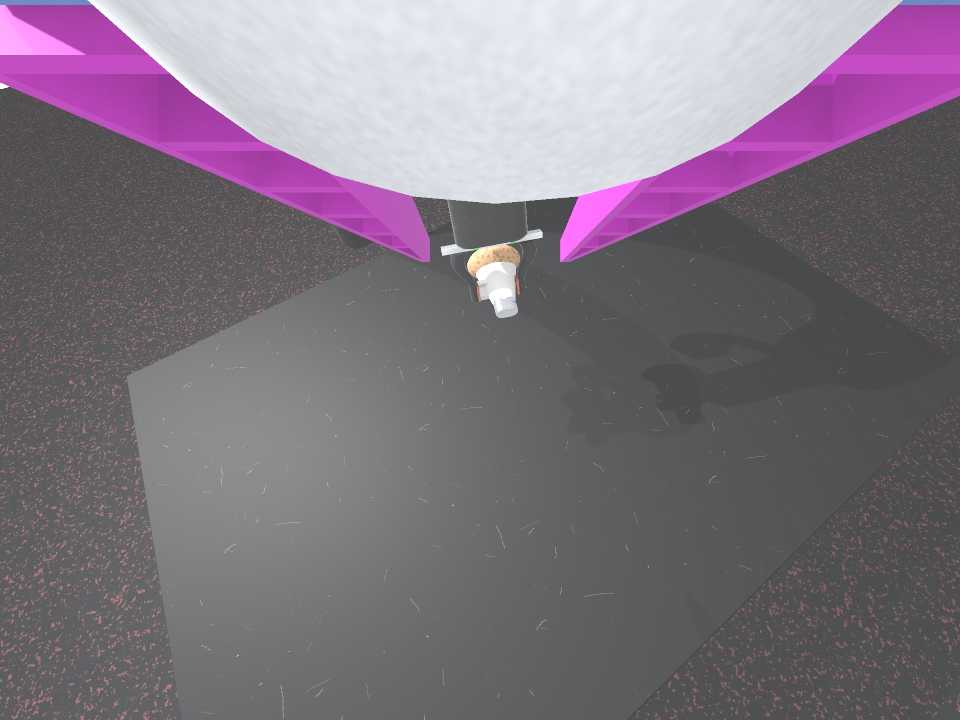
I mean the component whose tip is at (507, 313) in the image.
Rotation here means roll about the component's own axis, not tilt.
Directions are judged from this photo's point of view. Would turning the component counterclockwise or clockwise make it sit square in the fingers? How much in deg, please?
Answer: 0°
